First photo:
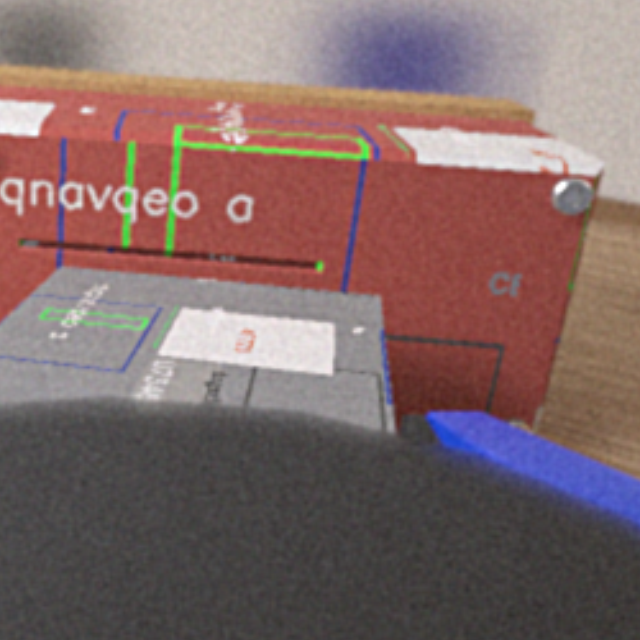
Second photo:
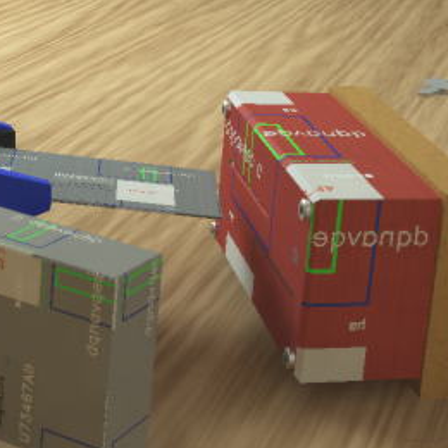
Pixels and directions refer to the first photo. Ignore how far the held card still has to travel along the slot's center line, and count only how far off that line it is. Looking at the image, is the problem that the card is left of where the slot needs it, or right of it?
It's right of it.

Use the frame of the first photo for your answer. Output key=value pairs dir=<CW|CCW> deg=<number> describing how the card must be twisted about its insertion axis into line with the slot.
dir=CW deg=3

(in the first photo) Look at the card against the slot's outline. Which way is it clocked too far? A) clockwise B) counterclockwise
B

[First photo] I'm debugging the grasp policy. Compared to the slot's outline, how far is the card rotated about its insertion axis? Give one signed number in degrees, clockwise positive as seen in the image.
-3°

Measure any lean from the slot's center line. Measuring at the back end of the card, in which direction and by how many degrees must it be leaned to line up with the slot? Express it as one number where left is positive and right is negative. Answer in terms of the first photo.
-10°

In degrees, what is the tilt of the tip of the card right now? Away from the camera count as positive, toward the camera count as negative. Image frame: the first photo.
+4°

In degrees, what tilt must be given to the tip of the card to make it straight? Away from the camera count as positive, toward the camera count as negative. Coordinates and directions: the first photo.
-4°
